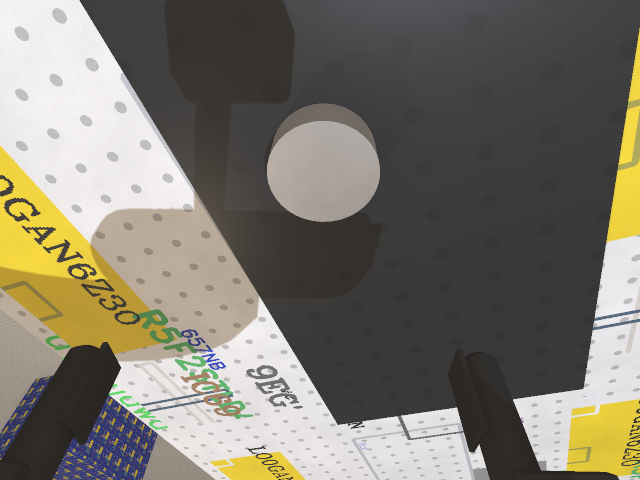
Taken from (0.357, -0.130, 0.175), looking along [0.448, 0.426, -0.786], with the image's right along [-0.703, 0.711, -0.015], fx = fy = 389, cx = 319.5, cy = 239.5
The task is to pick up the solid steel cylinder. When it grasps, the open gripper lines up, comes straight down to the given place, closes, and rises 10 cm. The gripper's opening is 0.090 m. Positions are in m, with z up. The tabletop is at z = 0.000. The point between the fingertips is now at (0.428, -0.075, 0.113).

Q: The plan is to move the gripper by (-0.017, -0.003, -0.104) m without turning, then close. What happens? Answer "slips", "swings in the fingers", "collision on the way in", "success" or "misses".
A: success

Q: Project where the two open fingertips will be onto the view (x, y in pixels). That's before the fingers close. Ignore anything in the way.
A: (224, 142) and (421, 145)

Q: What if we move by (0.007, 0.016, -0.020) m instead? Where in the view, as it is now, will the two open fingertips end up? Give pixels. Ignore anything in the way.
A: (174, 334) and (445, 339)

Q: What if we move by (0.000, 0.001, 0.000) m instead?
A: (119, 356) and (454, 362)
